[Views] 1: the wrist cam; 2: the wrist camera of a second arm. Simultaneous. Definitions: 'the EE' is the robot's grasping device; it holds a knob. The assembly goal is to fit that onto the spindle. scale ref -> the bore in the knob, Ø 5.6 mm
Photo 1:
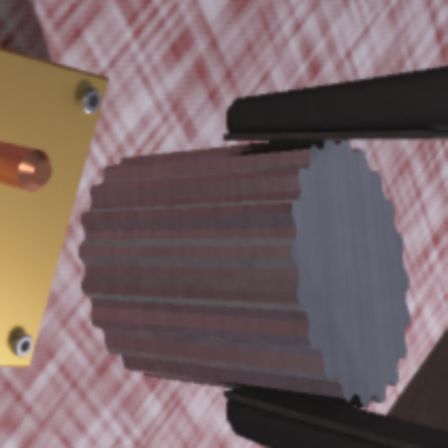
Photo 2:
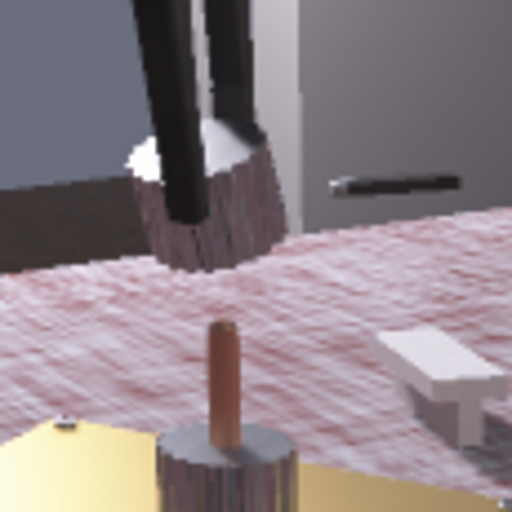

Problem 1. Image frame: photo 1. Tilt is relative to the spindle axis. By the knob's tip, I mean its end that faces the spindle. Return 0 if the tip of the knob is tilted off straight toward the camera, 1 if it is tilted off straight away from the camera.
0

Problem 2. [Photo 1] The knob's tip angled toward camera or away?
toward

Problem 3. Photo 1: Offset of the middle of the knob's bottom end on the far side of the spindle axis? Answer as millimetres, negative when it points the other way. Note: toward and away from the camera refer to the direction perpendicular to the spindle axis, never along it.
4.1

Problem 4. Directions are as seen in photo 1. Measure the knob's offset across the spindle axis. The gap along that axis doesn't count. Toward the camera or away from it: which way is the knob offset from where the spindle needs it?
Away
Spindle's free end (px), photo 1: [42, 173]
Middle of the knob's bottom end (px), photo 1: [144, 264]
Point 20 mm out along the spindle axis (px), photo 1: [218, 218]
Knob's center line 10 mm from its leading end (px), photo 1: [253, 265]
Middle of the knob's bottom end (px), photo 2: [219, 239]
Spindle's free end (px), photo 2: [222, 320]
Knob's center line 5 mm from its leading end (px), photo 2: [213, 214]
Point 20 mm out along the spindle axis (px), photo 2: [219, 205]
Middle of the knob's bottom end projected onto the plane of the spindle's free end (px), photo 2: [221, 308]
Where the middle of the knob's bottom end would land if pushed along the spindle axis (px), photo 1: [47, 231]
